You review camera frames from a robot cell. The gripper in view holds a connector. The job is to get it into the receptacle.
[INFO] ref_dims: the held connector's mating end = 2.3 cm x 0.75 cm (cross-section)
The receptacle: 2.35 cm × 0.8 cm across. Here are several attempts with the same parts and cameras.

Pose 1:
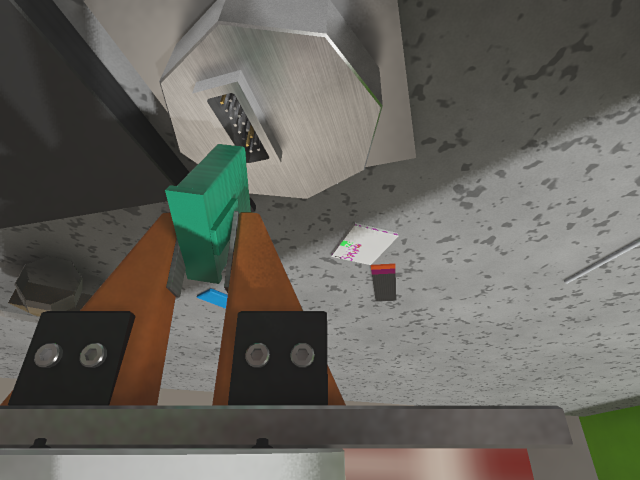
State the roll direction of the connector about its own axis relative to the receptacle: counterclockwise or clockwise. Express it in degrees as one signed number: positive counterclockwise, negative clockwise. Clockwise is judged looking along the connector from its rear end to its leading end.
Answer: -17

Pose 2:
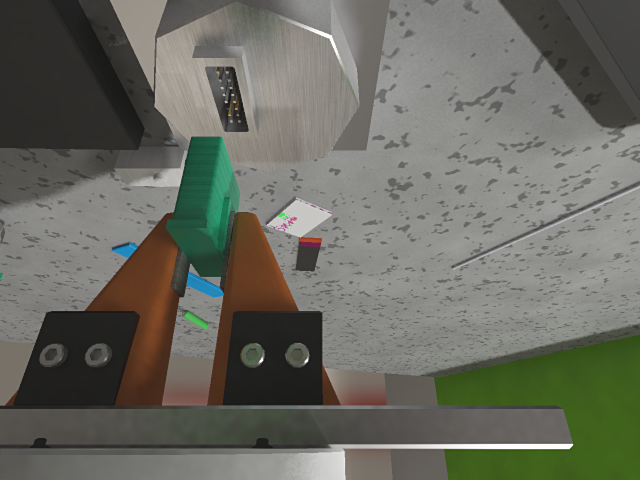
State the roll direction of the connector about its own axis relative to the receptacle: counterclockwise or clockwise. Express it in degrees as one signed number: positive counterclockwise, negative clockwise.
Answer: 0
